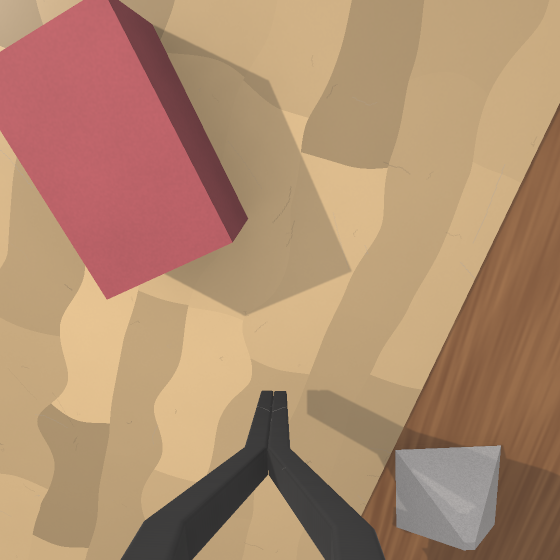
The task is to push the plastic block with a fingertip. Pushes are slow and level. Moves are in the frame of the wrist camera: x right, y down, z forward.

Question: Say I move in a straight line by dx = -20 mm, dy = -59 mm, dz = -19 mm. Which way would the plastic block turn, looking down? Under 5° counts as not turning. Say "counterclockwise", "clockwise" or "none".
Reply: counterclockwise
